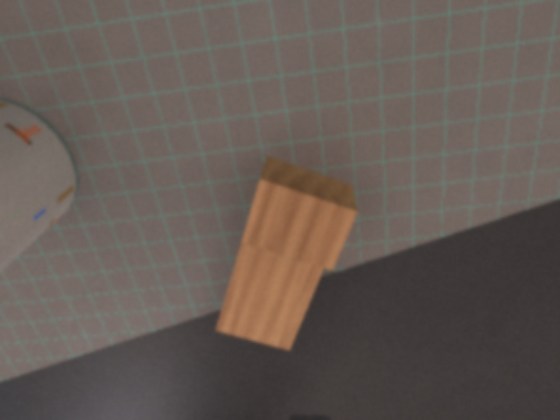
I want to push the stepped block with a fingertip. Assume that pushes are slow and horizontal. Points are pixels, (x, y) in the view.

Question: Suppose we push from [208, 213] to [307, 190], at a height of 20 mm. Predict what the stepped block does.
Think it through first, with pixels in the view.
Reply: In the view, it goes mostly right.
The center of mass is at [285, 248]. Projected to the push's height, it's at [285, 254].
The push's line passes above the center of mass.
Pushing right, above the center of mass, turns it clockwise.
Answer: It slides, and turns clockwise by about 30° (seen from above).
